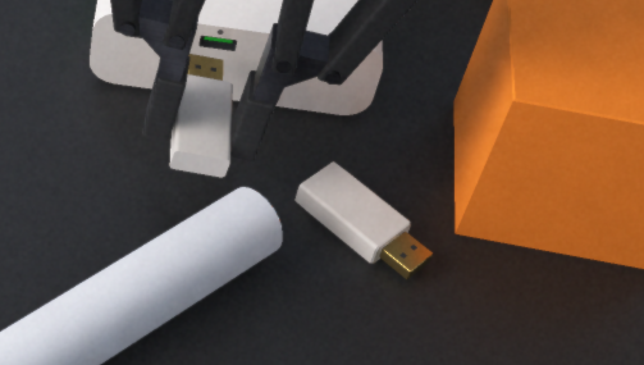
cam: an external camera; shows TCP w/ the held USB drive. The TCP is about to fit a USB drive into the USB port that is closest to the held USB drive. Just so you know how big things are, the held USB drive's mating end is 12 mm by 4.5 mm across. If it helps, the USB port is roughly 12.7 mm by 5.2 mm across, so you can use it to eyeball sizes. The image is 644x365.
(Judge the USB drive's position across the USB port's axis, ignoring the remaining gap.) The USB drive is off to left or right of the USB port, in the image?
Left
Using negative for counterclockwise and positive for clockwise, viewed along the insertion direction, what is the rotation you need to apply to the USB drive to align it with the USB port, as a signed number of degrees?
-5°
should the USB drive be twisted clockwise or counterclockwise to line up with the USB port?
counterclockwise
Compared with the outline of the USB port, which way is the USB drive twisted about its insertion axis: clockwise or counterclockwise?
It's twisted clockwise.
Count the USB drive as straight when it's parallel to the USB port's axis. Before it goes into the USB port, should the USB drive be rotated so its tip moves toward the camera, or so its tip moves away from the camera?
It should be rotated so its tip moves away from the camera.
